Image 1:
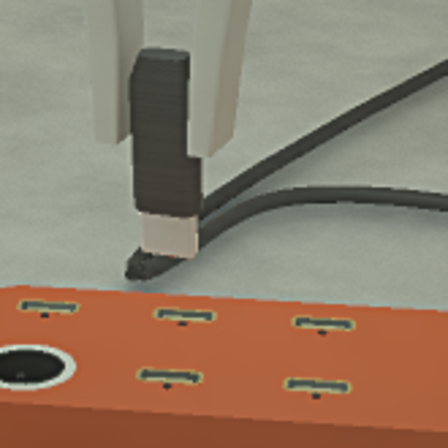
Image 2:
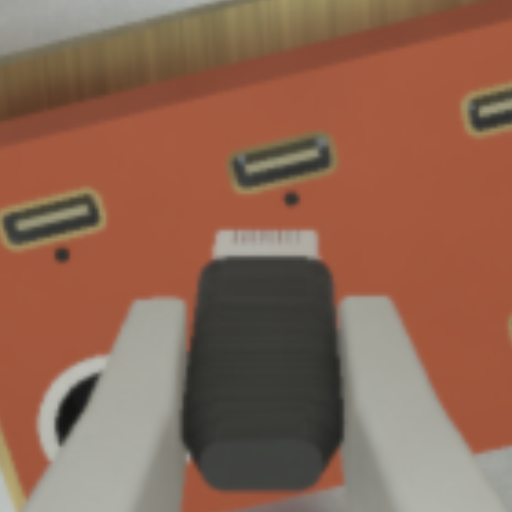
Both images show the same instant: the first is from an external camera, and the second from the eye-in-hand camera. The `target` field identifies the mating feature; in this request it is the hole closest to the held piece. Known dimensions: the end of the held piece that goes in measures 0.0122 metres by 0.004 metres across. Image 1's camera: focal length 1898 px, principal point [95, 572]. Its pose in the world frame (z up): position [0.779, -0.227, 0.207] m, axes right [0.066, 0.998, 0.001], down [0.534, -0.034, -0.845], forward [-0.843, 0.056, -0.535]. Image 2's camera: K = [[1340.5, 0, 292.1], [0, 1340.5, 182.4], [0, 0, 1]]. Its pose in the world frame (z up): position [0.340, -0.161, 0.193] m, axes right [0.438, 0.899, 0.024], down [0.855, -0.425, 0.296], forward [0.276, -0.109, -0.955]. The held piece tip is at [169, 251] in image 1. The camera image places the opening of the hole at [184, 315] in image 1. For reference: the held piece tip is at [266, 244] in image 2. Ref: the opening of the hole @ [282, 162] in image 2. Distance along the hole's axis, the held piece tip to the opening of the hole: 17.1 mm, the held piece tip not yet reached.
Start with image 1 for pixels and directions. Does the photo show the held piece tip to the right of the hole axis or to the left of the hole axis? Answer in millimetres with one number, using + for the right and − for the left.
-3.7

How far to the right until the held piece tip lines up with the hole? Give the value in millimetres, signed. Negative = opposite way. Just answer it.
3.7

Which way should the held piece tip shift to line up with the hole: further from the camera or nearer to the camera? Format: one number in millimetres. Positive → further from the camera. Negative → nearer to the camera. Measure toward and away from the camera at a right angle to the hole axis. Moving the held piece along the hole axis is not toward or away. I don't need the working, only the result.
4.2

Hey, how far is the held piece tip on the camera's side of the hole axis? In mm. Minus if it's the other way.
4.2

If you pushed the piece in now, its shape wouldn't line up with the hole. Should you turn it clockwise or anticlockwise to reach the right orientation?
Turn it anticlockwise.

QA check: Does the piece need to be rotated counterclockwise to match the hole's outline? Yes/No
Yes

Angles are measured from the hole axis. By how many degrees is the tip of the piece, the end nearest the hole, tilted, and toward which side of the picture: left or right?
3° to the right

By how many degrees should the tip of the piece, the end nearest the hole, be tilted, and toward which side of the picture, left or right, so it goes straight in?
3° to the left

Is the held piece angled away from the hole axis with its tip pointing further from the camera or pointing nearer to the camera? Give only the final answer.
Further

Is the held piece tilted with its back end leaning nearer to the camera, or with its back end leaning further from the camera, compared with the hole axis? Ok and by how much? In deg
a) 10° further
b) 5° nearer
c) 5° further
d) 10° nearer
b
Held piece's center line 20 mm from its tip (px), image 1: [167, 168]
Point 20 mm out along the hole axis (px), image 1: [187, 232]
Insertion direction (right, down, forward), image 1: [0.00, 0.84, 0.54]
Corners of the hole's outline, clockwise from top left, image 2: [230, 158], [325, 134], [333, 167], [239, 190]
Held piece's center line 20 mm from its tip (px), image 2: [264, 325]
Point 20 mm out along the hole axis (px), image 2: [284, 211]
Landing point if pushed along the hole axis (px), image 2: [266, 200]
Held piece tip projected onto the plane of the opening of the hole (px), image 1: [168, 322]
